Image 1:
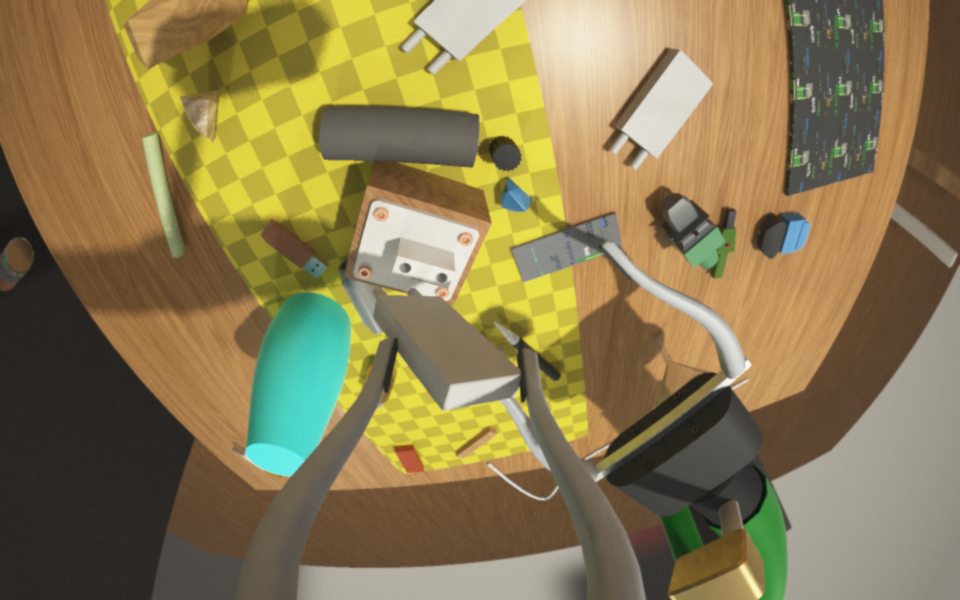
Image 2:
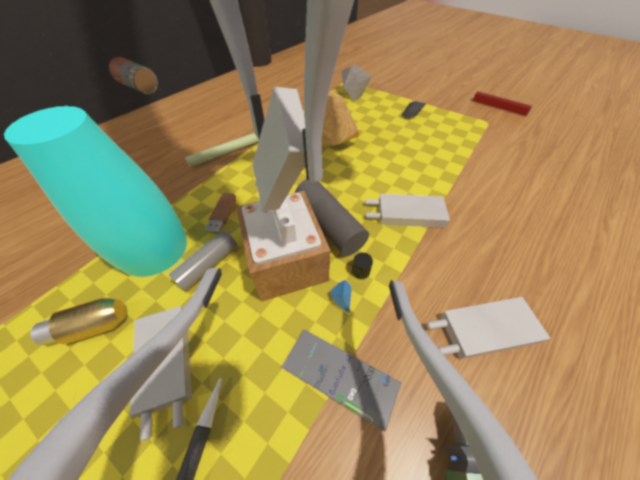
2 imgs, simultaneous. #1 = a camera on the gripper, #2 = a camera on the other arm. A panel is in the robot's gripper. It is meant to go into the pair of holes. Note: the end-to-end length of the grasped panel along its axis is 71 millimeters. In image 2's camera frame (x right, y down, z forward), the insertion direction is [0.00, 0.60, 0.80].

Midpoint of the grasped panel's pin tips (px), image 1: (394, 291)
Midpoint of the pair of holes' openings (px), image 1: (423, 272)
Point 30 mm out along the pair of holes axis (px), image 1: (421, 318)
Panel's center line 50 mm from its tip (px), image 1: (452, 355)
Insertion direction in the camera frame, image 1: [-0.09, -0.62, 0.78]
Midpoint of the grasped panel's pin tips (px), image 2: (261, 197)
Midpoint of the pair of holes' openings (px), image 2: (281, 211)
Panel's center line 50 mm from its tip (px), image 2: (280, 149)
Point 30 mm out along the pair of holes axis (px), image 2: (274, 172)
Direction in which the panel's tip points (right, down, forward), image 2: [-0.37, 0.29, 0.88]
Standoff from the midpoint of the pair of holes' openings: 6 mm
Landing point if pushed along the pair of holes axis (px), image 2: (263, 203)
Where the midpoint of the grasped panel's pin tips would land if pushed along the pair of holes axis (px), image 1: (395, 284)

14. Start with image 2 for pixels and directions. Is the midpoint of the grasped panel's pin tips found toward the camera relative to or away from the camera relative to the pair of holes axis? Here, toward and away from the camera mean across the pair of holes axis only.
Away

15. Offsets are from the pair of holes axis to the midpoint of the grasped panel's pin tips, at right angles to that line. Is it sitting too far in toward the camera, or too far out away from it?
Too far out away from it

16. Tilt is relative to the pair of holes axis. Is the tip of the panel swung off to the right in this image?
No.

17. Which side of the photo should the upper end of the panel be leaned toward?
The left.

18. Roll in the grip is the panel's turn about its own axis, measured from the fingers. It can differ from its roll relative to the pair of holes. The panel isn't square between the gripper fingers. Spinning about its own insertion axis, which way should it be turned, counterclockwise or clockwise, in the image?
counterclockwise

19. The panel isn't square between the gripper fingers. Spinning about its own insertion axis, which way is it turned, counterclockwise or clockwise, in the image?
clockwise

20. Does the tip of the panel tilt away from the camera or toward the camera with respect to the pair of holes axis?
Away

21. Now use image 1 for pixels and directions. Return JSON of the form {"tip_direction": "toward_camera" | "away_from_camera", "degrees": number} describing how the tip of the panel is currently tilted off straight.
{"tip_direction": "away_from_camera", "degrees": 11}

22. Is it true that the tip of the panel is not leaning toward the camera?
Yes

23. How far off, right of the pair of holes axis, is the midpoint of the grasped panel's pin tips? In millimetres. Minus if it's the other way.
-12

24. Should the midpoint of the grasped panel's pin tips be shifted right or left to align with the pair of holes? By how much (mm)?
Right, 12 mm
